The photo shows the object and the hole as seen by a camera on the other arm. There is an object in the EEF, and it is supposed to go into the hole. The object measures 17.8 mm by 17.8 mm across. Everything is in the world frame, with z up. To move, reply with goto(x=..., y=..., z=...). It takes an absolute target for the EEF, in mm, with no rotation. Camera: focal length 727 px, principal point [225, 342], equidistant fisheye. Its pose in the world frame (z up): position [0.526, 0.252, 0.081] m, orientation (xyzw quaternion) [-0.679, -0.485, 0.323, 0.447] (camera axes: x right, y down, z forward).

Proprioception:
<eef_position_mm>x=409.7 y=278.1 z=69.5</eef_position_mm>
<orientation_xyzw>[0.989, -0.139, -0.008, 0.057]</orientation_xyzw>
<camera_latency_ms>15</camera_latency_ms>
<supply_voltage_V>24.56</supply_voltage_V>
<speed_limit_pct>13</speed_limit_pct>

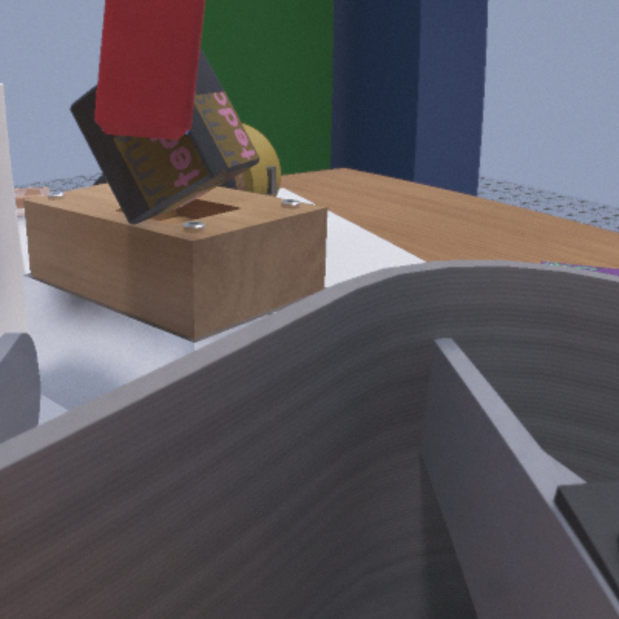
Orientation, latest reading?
[0.989, -0.139, -0.008, 0.057]
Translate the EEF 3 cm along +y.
goto(x=409.7, y=308.1, z=69.5)
